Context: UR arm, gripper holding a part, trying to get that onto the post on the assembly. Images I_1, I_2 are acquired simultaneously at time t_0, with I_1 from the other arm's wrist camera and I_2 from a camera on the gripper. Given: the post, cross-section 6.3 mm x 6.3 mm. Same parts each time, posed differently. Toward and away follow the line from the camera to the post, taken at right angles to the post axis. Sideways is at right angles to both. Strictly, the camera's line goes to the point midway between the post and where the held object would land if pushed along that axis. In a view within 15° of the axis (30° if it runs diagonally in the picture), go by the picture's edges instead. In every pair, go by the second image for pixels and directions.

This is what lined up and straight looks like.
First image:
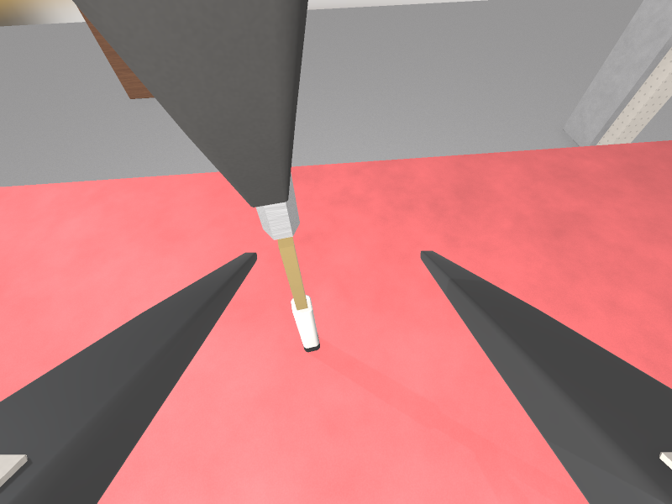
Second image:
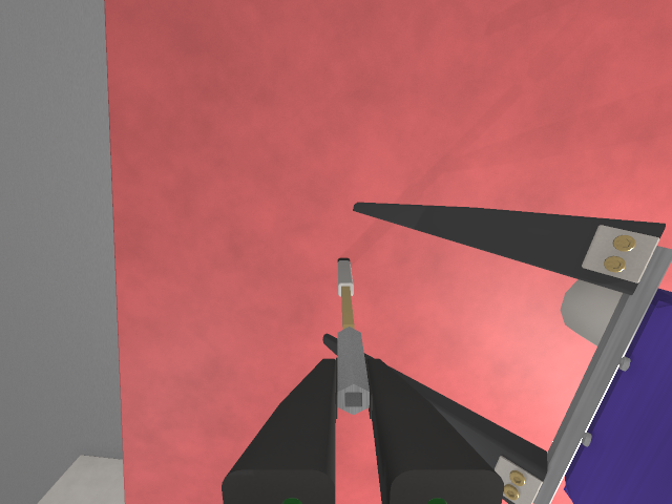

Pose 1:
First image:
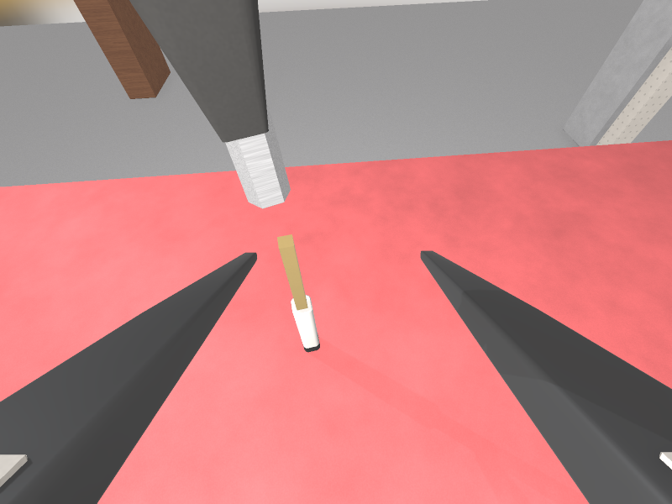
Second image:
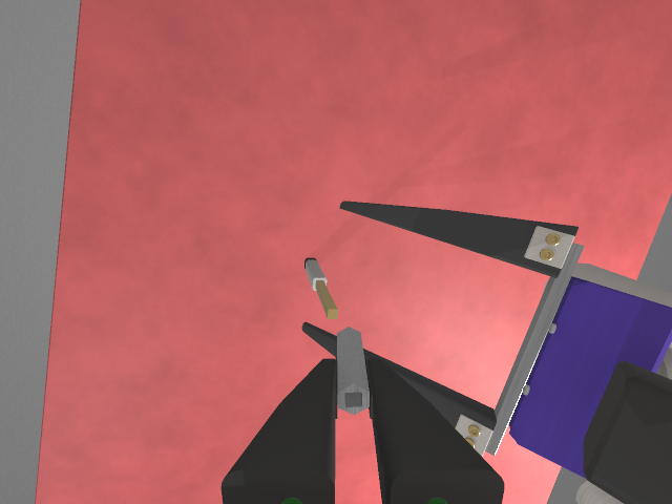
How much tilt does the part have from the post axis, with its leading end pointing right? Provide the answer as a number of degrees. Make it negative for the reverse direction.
11

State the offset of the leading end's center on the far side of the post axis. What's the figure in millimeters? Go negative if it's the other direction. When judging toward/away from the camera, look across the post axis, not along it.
2.6

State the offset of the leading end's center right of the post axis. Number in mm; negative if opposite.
2.7
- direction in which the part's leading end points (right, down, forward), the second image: [0.00, -0.25, 0.97]

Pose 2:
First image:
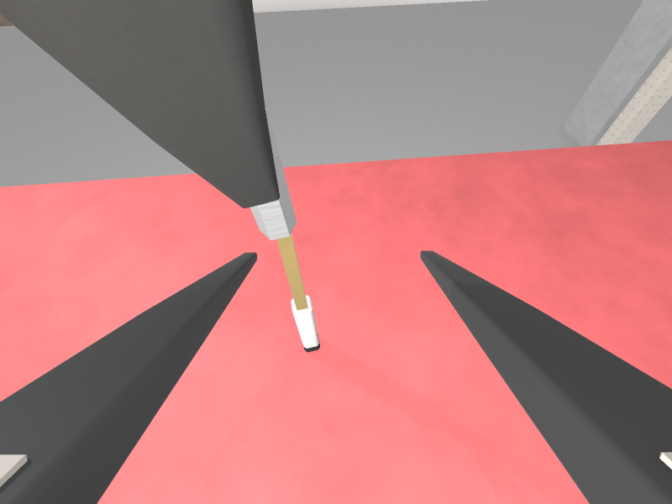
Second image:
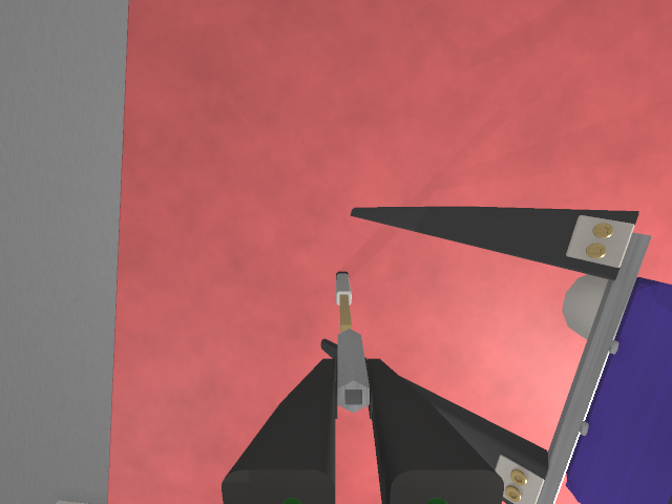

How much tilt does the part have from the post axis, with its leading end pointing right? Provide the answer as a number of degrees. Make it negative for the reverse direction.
0

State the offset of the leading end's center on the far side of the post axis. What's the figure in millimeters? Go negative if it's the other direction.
1.2

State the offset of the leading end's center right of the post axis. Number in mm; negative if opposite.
1.2
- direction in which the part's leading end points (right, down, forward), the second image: [0.00, -0.19, 0.98]
